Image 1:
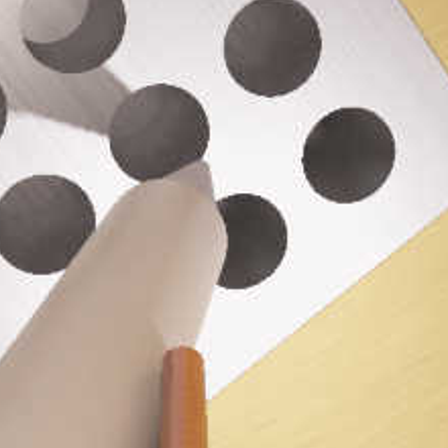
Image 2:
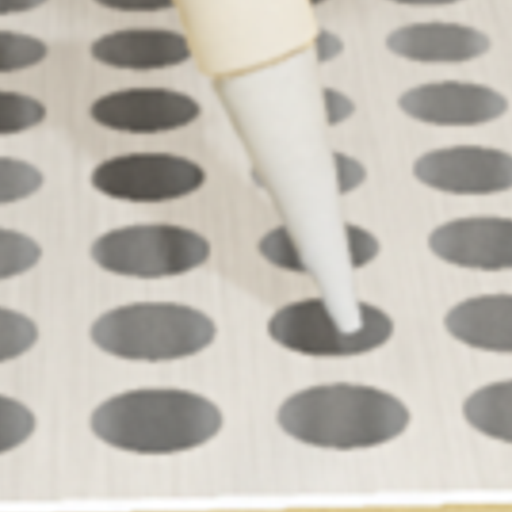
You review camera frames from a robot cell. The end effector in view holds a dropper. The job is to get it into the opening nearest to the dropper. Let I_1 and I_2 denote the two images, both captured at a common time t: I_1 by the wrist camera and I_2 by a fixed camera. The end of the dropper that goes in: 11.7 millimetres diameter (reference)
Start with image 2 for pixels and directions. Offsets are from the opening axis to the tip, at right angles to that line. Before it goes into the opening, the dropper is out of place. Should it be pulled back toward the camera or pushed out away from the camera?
Pushed out
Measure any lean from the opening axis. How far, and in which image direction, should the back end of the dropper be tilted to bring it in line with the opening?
18.4° to the right
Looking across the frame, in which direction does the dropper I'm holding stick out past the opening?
To the right.
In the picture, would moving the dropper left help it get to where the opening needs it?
Yes
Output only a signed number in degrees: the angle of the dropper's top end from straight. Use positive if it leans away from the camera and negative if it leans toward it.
11.7
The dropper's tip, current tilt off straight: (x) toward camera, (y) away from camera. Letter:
x
